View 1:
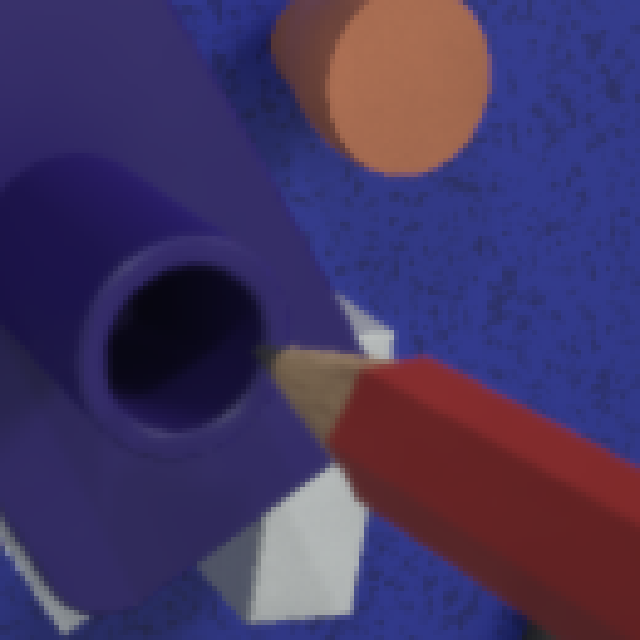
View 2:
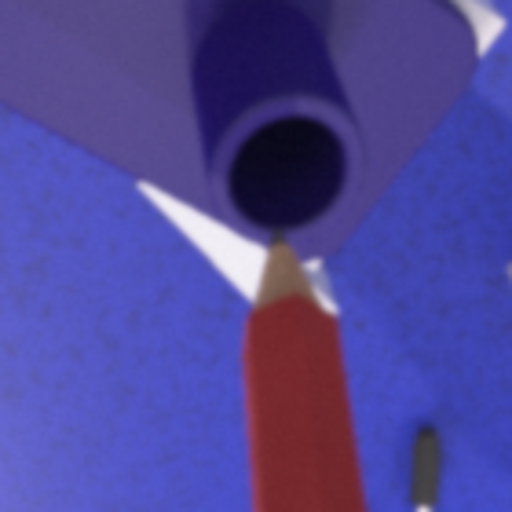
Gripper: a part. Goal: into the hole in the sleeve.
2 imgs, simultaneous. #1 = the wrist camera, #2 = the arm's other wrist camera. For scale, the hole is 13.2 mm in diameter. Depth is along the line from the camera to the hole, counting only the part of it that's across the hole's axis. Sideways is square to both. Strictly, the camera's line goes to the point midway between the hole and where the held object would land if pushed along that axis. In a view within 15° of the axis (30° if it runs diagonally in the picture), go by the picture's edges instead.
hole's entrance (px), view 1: (187, 351)
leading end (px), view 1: (260, 351)
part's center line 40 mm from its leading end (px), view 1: (597, 552)
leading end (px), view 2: (277, 232)
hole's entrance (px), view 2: (287, 176)
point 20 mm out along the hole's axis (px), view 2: (314, 270)
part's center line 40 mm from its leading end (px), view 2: (305, 489)
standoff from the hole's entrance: 6.7 mm
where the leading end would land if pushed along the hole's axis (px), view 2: (269, 203)
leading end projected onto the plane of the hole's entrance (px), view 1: (224, 323)
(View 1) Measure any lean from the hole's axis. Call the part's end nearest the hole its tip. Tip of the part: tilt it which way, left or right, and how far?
5° to the right
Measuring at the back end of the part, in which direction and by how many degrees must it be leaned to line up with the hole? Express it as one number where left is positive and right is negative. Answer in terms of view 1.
+5°
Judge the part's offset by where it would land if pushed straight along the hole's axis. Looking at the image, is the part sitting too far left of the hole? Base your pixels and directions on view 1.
No
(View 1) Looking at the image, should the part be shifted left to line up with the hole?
Yes
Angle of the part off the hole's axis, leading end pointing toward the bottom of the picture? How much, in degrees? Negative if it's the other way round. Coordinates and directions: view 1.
+3
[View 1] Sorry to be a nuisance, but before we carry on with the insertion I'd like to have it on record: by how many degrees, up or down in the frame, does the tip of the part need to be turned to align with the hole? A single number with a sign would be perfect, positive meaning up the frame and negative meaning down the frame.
+3°
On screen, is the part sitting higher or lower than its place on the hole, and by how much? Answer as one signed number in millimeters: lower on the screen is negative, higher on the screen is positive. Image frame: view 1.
+2.2 mm
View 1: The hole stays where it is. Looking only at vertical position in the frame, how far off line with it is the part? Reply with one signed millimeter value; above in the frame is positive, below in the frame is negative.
+2.2 mm
